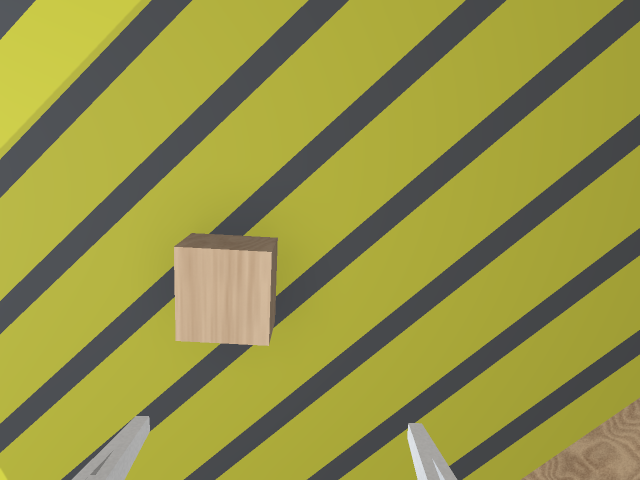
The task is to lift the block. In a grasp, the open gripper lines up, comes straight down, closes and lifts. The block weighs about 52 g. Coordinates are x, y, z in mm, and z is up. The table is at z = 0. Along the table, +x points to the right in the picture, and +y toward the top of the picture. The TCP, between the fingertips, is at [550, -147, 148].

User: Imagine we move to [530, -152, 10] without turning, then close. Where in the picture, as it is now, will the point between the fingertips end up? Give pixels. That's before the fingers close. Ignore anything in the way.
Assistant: [266, 284]

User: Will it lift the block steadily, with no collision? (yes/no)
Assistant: no

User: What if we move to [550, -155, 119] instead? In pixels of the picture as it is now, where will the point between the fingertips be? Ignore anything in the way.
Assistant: [287, 393]

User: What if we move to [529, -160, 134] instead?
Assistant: [218, 434]
